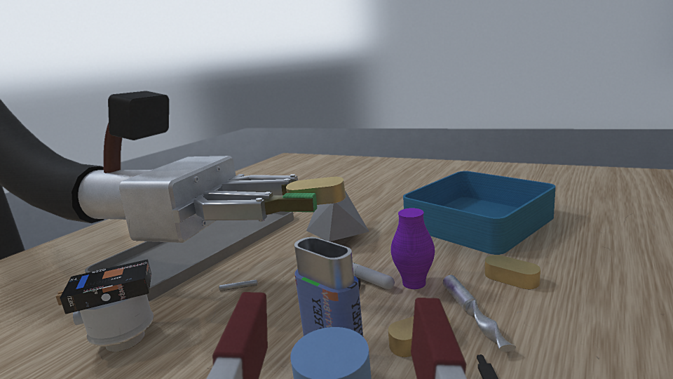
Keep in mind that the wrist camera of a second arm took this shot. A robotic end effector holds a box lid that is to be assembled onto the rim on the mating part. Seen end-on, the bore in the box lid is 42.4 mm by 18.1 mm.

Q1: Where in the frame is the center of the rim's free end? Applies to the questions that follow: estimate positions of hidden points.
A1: x=322, y=247

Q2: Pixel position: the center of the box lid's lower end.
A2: x=317, y=199

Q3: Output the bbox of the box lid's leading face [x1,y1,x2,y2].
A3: [289, 193, 345, 207]

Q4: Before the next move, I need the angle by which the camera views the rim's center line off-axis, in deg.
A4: 65°

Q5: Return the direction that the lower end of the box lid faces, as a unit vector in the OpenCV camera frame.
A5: [0.14, 0.93, 0.35]

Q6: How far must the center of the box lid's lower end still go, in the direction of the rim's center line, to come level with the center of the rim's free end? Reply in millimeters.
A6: 1.9 mm

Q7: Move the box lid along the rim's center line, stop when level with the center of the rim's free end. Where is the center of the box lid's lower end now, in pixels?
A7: x=317, y=202

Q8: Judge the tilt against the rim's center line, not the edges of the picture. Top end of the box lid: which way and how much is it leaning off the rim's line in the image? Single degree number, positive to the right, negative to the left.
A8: -3°

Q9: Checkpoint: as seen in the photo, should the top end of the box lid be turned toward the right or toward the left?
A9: right

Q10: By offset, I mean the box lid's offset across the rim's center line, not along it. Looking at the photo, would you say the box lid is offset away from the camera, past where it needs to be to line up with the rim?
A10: Yes

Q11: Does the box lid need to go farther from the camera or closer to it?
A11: Closer to the camera, by 85.5 mm.

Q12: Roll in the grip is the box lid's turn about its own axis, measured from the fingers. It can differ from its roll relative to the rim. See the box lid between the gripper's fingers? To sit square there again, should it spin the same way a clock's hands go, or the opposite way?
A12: It should spin the same way as a clock's hands, by 9°.

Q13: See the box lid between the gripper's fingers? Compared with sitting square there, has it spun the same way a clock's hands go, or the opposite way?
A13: It has spun the opposite way to a clock's hands, by 9°.

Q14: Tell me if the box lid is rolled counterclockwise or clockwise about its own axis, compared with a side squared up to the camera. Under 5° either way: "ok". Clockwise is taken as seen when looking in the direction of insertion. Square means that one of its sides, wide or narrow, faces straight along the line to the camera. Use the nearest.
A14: Clockwise

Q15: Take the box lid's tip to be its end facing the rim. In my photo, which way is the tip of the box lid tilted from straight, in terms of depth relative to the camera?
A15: Away from the camera

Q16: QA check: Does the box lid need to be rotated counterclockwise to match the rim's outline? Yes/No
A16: No

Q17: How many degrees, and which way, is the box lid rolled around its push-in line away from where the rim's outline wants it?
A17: 38° counterclockwise.
